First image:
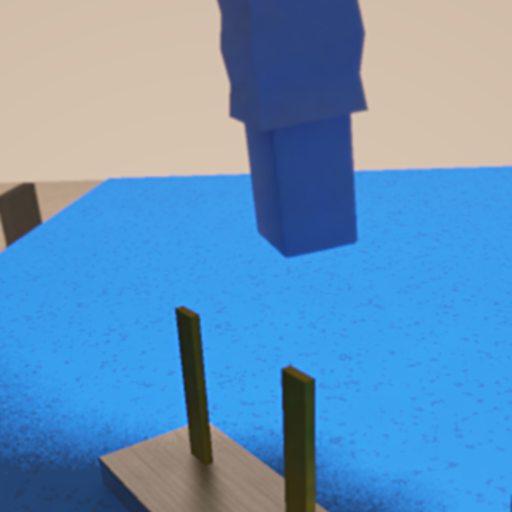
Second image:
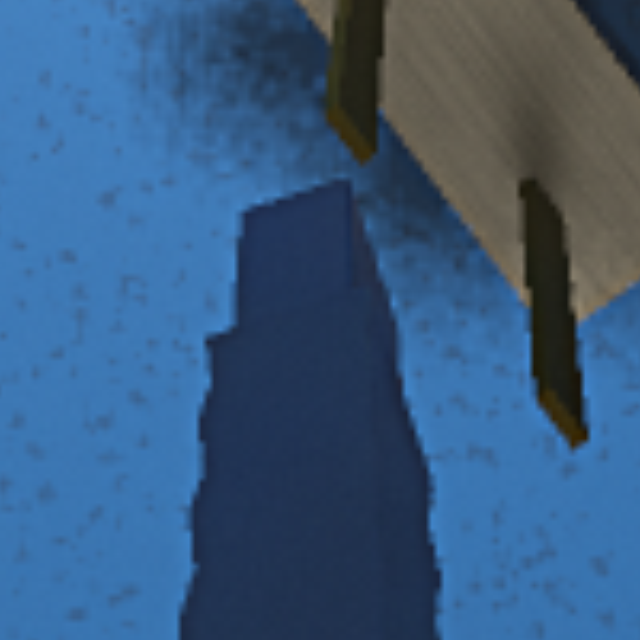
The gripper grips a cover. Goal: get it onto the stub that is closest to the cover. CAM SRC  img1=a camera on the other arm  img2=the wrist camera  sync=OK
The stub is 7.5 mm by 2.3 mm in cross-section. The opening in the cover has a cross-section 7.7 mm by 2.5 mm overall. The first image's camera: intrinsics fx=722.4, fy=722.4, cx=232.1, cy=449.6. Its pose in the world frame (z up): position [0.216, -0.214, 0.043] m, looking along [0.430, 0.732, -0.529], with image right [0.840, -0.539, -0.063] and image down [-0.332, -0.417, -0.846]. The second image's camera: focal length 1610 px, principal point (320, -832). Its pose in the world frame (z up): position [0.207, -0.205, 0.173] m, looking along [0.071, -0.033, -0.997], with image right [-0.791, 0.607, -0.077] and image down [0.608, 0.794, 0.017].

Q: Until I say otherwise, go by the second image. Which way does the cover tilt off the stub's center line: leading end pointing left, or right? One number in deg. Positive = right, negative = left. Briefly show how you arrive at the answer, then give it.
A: Leading end at (319, 270)
30 mm back along its center line: (319, 516)
If it were straight, that would be at (291, 518)
The difference has a component of 27.7 px right
At about 11.87 px/mm, that's 27.7 / 11.87 = 2.3 mm
Its tail end leans asin(2.3 / 30) = 4° that way, so its leading end points left
Final answer: -4
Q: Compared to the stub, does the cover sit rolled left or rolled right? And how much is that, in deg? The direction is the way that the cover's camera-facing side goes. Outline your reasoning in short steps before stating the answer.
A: Across its leading end, its midline runs from (263, 288) to (374, 252)
Matched to the stub, that would run from (272, 306) to (365, 235)
So it's rolled about 19° right
Final answer: Right, 19 degrees
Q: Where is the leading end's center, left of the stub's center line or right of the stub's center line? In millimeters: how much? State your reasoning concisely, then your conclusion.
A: Leading end at (319, 270), stub at (349, 134)
Gap along the axis ≈ 25.2 mm
Pushed straight on, it lands at (335, 122)
Its miss has a component of 14.8 px left
Scale that way ≈ 8.45 px/mm
Offset = 14.8 / 8.45 = 1.8 mm
Final answer: Left, 1.8 mm
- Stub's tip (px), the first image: (297, 373)
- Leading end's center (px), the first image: (305, 237)
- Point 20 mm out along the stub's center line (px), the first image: (295, 266)
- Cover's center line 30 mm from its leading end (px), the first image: (286, 27)
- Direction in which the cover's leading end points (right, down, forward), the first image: [0.14, 0.84, 0.53]
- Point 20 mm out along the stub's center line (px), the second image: (338, 250)
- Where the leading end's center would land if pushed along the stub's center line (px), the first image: (306, 376)
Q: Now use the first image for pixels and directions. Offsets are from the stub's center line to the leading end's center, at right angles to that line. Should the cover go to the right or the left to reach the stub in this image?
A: The left
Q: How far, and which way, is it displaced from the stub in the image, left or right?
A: 1.6 mm right
